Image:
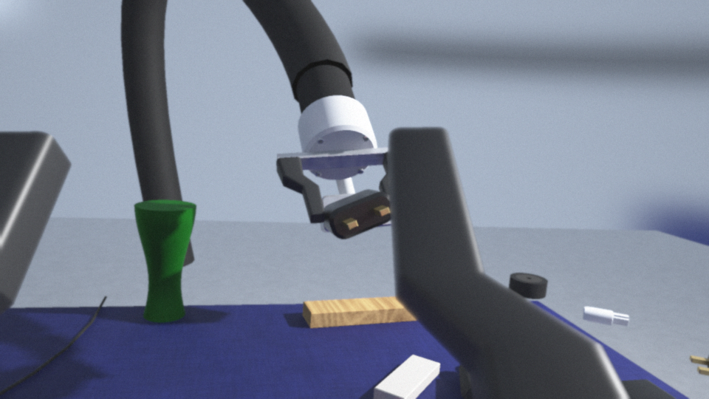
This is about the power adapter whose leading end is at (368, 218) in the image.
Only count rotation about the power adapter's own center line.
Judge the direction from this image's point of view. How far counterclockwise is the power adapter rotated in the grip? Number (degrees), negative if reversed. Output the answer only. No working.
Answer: 17

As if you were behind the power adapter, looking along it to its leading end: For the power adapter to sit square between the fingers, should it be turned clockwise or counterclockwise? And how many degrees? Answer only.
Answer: Counterclockwise, 17°
